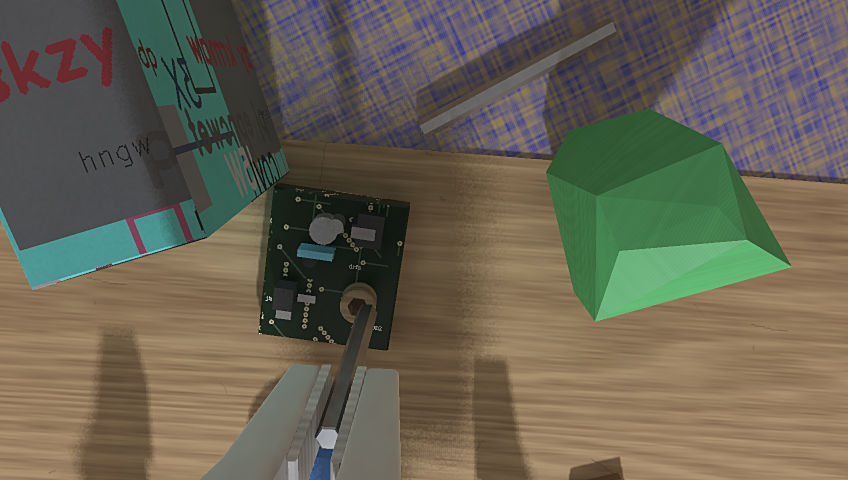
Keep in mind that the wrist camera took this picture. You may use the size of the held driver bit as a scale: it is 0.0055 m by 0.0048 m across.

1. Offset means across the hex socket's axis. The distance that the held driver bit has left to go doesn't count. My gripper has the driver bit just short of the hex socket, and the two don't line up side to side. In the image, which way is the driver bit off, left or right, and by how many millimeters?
Right, 3 mm
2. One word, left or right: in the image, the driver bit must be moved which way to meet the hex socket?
left
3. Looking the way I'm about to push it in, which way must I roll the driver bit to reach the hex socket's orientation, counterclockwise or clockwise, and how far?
Clockwise, 7°.
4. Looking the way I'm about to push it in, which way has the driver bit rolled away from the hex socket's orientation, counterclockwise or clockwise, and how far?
Counterclockwise, 7°.
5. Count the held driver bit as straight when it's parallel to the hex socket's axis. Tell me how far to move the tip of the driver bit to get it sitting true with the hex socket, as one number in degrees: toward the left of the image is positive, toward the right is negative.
3°
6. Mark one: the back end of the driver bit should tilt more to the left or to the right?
right
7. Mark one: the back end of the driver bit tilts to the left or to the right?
left
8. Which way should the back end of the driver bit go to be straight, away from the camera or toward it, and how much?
Toward the camera, 5 degrees.
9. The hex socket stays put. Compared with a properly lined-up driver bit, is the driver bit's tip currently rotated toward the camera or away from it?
The tip is rotated 5° toward the camera.
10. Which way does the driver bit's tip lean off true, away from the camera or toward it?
Toward
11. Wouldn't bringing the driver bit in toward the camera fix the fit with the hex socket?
No
